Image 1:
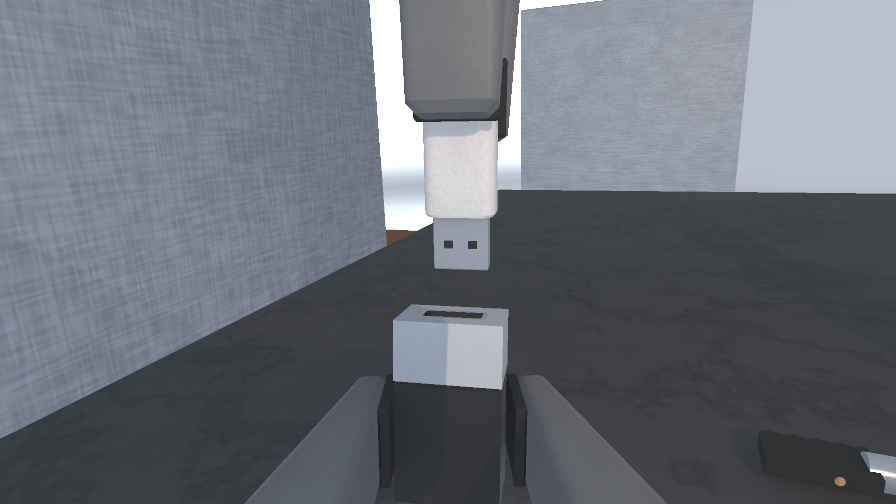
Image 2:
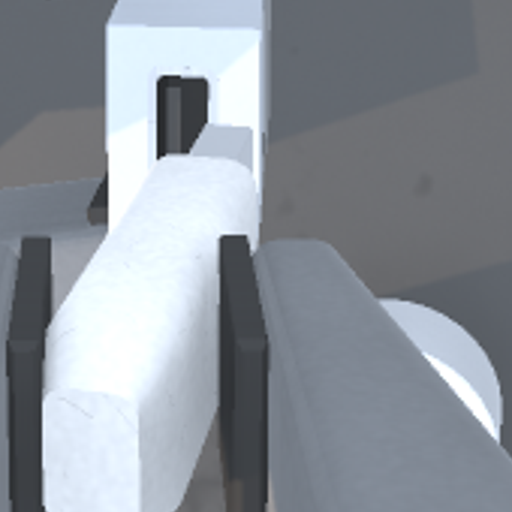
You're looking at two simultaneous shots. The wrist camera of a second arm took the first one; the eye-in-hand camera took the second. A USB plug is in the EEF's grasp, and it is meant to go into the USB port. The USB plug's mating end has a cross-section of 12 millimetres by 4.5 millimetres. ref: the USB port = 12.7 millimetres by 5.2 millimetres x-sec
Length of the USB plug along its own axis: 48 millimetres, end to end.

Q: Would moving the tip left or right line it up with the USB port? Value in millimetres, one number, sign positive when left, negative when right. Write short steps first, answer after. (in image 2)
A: Tip at [228, 185], USB port at [182, 136]
Gap along the axis ≈ 9.7 mm
Pushed straight in, it lands at [234, 148]
Its miss has a component of 52.9 px right
Scale that way ≈ 10.03 px/mm
Offset = 52.9 / 10.03 = 5.3 mm
Answer: 5.3
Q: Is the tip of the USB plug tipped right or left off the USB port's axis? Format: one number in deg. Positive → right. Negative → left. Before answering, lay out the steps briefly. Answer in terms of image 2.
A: Tip at [228, 185]
30 mm back along its center line: [154, 334]
If it were straight, that would be at [206, 338]
The difference has a component of 52.0 px left
At about 13.37 px/mm, that's 52.0 / 13.37 = 3.9 mm
Its tail end leans asin(3.9 / 30) = 7° that way, so its tip points right
Answer: 7
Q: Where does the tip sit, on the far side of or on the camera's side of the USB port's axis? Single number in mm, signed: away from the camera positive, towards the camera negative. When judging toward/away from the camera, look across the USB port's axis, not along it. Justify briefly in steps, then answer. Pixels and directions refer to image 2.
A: Image 2: tip at [228, 185], USB port at [182, 136]
Image 1: tip at [462, 267], USB port at [453, 314]
Let g be the gap along the axis, d the offset away from image 2's camera, and s the offset to the right in image 2
s ≈ 5.3 mm
In image 2 it looks 3.4 mm out along the axis: 0.36 g + 0.93 d - 0.04 s = 3.4
In image 1 it looks 10.6 mm out along the axis: 0.97 g - 0.08 d + 0.23 s = 10.6
Solving: g = 9.7 mm, d = 0.1 mm
Answer: 0.1
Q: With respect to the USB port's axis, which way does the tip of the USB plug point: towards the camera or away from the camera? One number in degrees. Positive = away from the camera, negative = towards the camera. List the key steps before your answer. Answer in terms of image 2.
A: If it were straight, the USB plug would be seen about 22° from end-on
It's seen about 24° from end-on
Its tail end leans 24 - 22 = 2° away from the camera, so its tip points towards the camera
Answer: -2
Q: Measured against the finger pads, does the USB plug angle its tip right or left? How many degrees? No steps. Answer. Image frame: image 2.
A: Right, 15°
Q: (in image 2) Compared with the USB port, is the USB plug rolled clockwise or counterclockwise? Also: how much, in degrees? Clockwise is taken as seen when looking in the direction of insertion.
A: 0°
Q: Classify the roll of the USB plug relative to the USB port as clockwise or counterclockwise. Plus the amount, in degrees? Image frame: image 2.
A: 0°
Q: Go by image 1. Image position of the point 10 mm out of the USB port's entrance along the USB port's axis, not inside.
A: [453, 268]
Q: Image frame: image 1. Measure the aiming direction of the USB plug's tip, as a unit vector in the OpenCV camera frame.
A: [0.02, 0.97, 0.25]
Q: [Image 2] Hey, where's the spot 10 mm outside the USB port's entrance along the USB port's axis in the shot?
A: [173, 173]
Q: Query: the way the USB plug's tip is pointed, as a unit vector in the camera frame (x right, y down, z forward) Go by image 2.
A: [0.26, -0.19, 0.95]
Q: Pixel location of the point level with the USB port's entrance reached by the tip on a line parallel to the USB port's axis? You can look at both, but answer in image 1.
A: [461, 309]
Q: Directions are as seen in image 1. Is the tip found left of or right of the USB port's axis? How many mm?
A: Right, 1.9 mm
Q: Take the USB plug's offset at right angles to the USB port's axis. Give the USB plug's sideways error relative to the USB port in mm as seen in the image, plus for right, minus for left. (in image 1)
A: +1.9 mm
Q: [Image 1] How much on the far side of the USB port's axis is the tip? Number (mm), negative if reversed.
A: 4.9
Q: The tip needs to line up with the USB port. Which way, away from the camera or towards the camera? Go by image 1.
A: Towards
